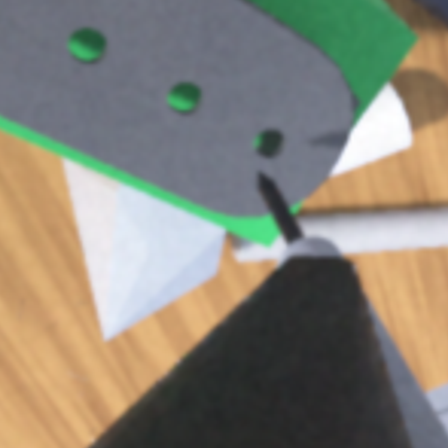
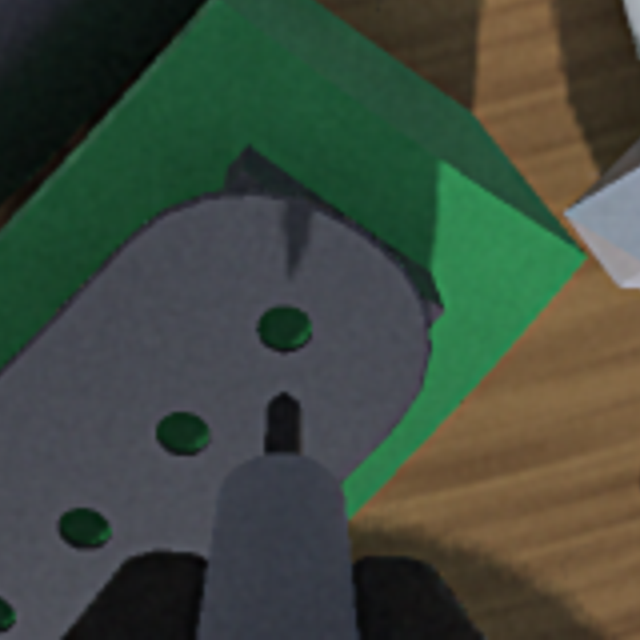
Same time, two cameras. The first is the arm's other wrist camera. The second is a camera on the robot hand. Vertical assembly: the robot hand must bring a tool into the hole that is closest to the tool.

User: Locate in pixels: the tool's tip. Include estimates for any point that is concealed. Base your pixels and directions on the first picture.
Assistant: (258, 172)

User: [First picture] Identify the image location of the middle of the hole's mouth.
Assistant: (270, 143)

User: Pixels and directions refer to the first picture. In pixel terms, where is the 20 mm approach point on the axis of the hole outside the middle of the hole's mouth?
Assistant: (313, 218)

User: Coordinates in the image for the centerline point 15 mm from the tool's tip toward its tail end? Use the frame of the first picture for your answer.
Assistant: (291, 231)

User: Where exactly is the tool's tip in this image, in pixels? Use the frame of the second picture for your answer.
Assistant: (284, 393)

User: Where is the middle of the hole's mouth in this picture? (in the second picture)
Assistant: (284, 329)

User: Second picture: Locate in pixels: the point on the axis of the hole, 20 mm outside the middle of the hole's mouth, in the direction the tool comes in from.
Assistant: (282, 410)

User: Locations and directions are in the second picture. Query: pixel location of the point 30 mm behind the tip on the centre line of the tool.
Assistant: (280, 552)

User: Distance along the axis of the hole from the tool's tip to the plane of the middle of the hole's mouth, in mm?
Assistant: 7.0 mm

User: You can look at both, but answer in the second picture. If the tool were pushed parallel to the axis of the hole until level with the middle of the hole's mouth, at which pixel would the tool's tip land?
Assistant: (284, 366)

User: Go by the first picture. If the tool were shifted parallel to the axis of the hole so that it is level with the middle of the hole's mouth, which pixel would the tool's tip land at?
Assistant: (245, 147)

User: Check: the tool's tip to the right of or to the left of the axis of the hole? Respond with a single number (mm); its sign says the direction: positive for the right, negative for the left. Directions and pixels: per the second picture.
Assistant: 0.1

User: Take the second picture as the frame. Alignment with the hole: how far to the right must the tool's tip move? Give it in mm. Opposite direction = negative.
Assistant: -0.1

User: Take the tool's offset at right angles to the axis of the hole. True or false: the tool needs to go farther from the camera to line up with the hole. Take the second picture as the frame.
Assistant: False

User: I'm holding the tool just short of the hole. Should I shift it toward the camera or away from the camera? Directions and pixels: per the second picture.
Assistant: I should shift it toward the camera.

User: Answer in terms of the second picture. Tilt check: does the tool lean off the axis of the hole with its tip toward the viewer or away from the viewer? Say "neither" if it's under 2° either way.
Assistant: neither
